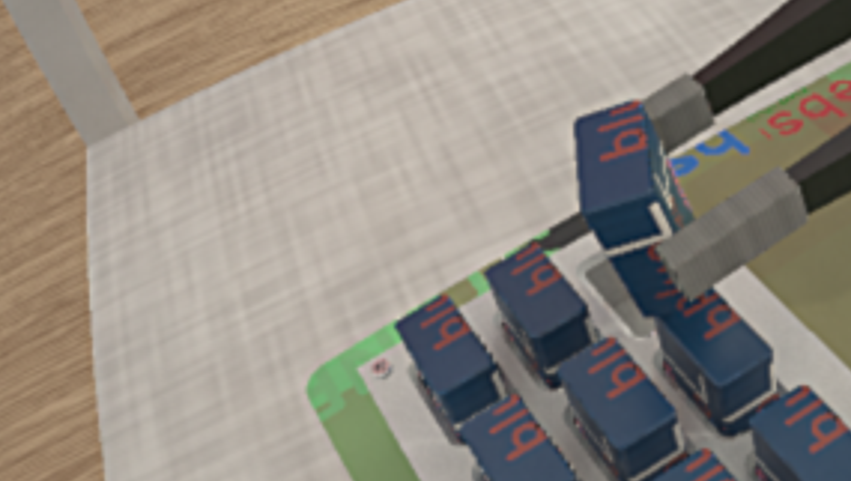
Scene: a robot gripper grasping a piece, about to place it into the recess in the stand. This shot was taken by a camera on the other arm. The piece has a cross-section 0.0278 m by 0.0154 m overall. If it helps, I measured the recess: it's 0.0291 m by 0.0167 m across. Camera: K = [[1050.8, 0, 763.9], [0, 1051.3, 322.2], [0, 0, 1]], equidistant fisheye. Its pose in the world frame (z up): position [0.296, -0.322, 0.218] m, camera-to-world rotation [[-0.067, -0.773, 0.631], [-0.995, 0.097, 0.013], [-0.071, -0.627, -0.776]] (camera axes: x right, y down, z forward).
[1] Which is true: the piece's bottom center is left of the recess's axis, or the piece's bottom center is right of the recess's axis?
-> right
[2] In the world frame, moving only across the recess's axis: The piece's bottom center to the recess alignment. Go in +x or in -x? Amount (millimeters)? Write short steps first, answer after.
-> Move right ≈ -8.9 mm, along [0.17, -0.99, 0.00]
Move away from the camera ≈ 17.5 mm, along [0.99, 0.17, 0.00]
x: -8.9 × 0.17 + 17.5 × 0.99 = 15.8 mm
Answer: 15.8 mm +x
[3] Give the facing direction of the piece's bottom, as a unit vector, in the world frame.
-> [0.09, -0.17, -0.98]
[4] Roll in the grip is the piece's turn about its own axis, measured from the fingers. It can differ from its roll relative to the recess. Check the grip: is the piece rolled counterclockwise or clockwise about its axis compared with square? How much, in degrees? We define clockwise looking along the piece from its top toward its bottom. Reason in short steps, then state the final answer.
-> Across its bottom, its midline runs from (639, 272) to (698, 255)
Square in the fingers, that would run from (642, 281) to (694, 246)
So it's rolled about 23° clockwise
Answer: 23° clockwise
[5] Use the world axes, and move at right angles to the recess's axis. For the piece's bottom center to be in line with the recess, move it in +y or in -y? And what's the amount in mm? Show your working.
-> Move right ≈ -8.9 mm, along [0.17, -0.99, 0.00]
Move away from the camera ≈ 17.5 mm, along [0.99, 0.17, 0.00]
y: -8.9 × -0.99 + 17.5 × 0.17 = 11.8 mm
Answer: 11.8 mm +y
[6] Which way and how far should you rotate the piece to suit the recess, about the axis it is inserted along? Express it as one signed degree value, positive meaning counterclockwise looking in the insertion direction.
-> +27°
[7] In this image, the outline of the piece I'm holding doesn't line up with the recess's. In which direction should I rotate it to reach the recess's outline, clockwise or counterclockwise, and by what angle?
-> Counterclockwise, 27°.
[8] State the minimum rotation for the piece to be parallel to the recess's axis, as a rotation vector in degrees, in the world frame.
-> [10, 5, 0]
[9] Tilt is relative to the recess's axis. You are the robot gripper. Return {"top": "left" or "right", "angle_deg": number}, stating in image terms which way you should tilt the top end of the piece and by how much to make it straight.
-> {"top": "right", "angle_deg": 10}
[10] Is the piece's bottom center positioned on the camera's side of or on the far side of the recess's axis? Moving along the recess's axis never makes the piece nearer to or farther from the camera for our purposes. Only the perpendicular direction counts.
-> camera's side
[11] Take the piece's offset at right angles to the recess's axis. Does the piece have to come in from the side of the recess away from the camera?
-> No
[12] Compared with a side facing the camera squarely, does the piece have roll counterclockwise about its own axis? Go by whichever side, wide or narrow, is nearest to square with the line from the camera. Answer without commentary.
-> no
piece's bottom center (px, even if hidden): (668, 264)
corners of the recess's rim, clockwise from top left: (580, 268), (633, 237), (693, 302), (637, 335)
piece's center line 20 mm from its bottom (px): (640, 210)
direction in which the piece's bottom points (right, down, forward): [0.23, 0.53, 0.82]
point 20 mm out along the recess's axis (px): (622, 230)
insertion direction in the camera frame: [0.07, 0.63, 0.78]
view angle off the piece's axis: 40°
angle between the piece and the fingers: 90°
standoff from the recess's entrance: 23.5 mm
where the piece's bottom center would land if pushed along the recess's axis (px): (682, 328)
